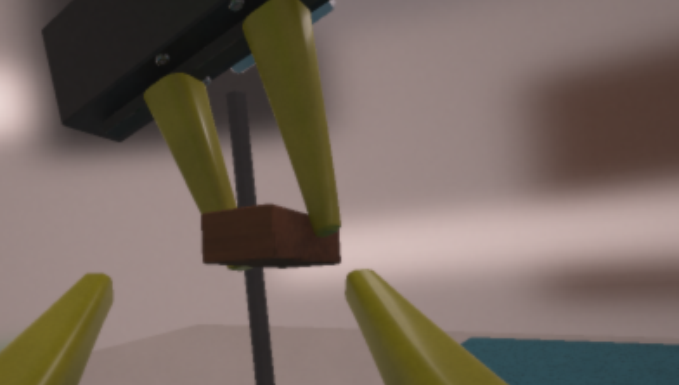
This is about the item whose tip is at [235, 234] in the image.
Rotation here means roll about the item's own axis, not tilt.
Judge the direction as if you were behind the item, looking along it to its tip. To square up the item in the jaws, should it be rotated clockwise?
Yes

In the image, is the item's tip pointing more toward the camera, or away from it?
Toward
